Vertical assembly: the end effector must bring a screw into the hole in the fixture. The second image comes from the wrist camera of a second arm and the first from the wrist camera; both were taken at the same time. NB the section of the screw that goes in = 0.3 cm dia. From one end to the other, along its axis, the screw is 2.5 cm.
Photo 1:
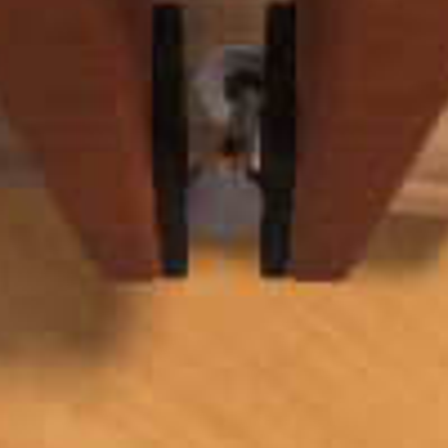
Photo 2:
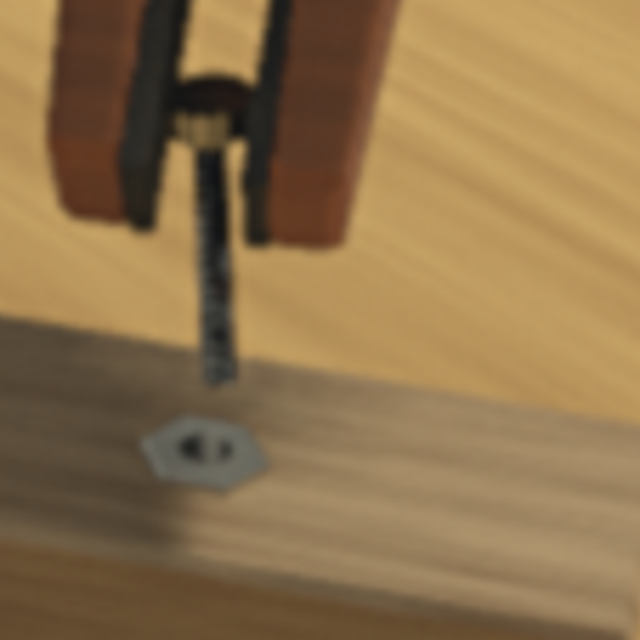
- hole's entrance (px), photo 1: (243, 87)
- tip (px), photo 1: (249, 104)
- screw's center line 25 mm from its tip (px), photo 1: (222, 202)
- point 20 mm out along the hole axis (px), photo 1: (245, 147)
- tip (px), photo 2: (219, 378)
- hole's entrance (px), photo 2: (205, 448)
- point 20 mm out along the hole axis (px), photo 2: (226, 227)
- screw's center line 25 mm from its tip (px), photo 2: (208, 97)
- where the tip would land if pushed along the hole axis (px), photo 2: (212, 448)
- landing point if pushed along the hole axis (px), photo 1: (248, 86)
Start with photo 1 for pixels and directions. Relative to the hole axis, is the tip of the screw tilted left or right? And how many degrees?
right, 6 degrees
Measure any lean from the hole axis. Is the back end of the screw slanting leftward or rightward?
It slants leftward.
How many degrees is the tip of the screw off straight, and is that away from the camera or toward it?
3°, toward the camera
